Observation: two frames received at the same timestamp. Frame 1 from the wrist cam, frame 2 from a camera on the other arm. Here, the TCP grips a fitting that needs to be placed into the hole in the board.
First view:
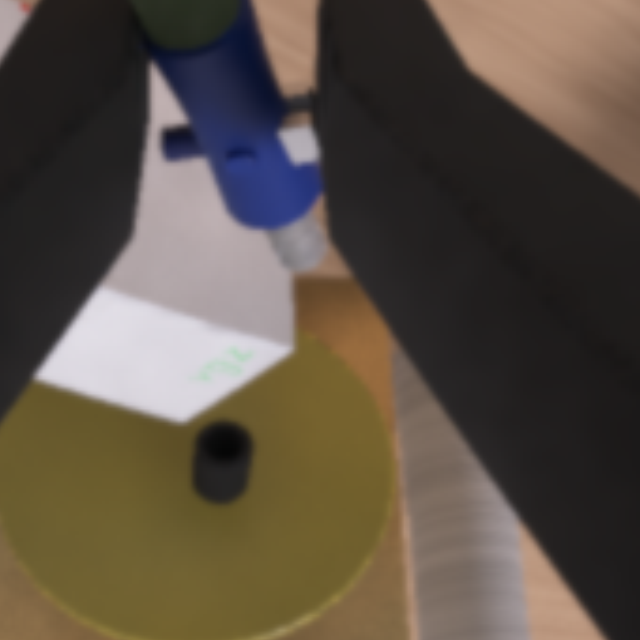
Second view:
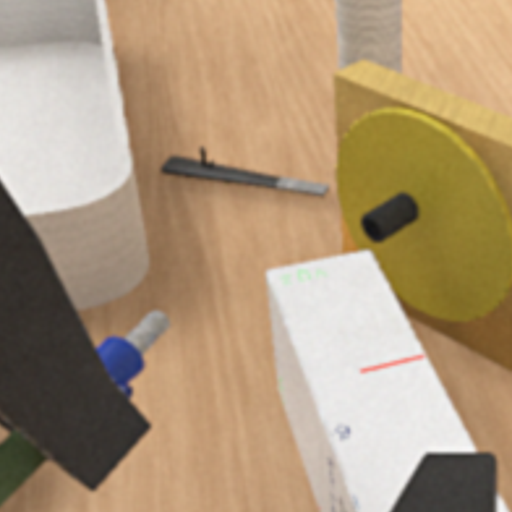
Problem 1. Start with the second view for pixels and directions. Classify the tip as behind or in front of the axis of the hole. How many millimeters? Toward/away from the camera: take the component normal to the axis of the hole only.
Behind, 0.7 mm

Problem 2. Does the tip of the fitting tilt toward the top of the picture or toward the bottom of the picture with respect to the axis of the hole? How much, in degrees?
Up, 11°

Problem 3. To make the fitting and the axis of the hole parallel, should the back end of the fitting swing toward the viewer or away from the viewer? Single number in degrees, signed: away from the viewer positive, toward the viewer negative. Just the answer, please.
15

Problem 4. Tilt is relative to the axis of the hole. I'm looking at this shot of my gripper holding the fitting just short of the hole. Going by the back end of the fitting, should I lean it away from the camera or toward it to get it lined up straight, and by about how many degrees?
Away from the camera, 15°
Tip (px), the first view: [302, 251]
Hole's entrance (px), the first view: [224, 444]
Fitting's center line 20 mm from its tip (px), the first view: [247, 132]
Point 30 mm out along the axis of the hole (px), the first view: [235, 337]
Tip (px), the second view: [160, 320]
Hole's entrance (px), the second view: [371, 229]
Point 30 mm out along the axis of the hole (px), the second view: [275, 289]
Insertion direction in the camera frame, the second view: [0.59, -0.43, 0.69]
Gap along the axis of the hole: 54.8 mm
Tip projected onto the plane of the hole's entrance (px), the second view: [355, 205]
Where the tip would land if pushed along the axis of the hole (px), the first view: [263, 474]
